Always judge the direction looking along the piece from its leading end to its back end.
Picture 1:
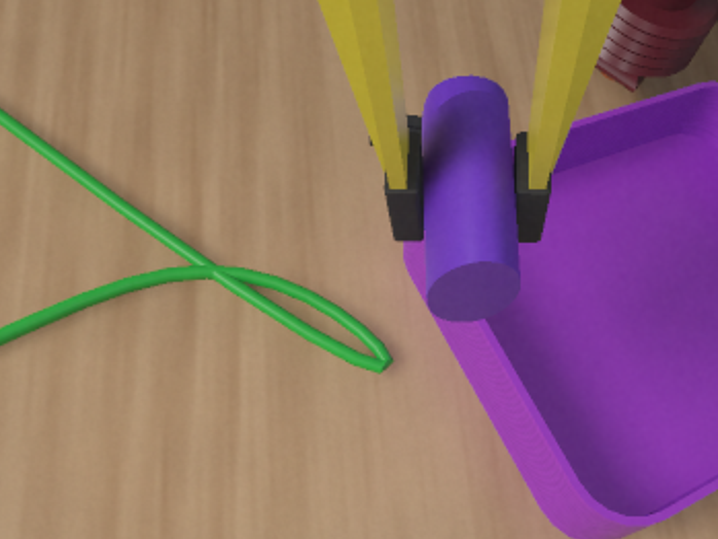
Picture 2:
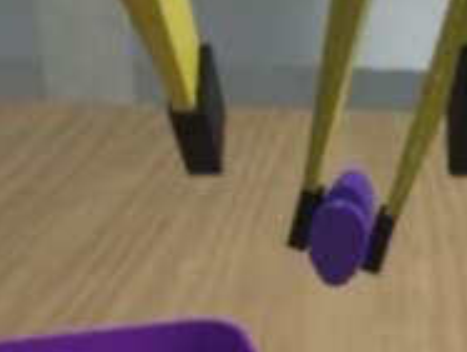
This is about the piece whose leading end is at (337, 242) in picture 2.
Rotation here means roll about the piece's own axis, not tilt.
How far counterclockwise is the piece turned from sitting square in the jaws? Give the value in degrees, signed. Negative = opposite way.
9

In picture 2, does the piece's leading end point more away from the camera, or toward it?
Toward

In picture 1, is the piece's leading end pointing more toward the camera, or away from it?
Away

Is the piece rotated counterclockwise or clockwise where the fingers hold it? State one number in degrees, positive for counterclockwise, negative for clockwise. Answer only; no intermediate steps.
9
